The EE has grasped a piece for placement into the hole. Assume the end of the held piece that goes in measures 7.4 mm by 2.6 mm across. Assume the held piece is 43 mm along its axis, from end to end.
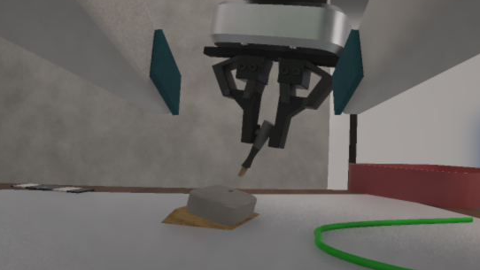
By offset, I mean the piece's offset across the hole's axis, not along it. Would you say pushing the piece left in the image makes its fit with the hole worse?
No
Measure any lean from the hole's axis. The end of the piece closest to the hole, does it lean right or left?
It leans left.
